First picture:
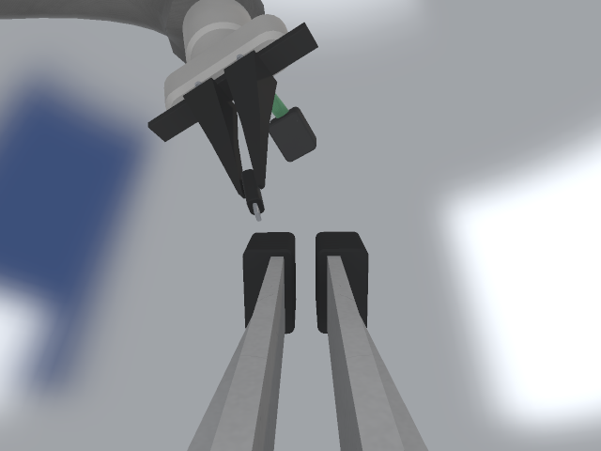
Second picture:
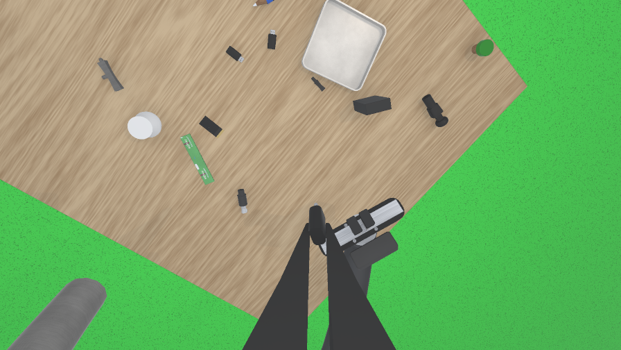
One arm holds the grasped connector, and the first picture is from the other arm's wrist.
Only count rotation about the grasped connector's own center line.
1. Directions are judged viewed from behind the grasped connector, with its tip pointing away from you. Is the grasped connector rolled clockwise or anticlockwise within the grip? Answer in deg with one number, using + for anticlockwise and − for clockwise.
19
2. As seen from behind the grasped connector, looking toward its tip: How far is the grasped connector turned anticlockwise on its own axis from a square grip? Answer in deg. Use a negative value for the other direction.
19
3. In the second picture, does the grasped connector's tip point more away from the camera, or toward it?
Away
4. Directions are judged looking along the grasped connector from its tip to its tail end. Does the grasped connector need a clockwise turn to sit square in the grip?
No
